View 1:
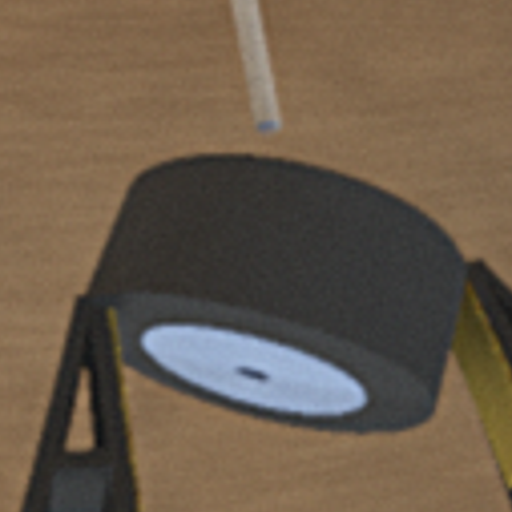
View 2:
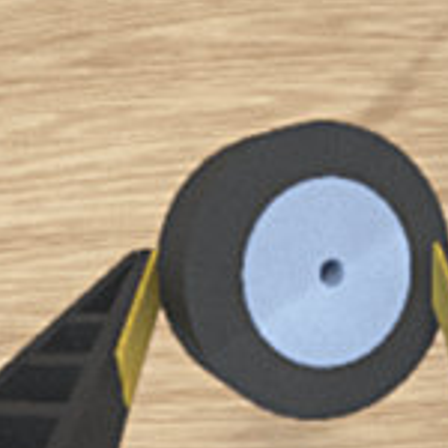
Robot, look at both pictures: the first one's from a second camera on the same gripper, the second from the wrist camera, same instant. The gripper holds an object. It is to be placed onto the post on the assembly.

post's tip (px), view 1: [268, 130]
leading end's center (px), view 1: [293, 243]
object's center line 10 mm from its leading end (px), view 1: [272, 311]
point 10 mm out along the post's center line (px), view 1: [280, 197]
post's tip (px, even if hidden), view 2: [289, 258]
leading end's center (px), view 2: [282, 264]
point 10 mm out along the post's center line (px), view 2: [288, 263]
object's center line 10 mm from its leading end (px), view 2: [307, 268]
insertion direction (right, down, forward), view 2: [0.16, -0.15, 0.98]
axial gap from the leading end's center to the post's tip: 17 mm
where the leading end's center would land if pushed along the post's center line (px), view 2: [284, 256]
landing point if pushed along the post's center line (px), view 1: [274, 132]
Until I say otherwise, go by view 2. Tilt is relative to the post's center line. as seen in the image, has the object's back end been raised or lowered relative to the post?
it's been raised.
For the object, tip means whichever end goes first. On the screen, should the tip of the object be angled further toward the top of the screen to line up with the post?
Yes
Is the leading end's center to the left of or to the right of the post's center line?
left
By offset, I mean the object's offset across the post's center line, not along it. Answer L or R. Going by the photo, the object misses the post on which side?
L
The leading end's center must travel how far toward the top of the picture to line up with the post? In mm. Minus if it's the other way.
-1
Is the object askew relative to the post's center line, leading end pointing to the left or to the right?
left
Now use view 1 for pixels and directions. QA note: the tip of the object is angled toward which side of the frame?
Right
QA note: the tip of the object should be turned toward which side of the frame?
Left
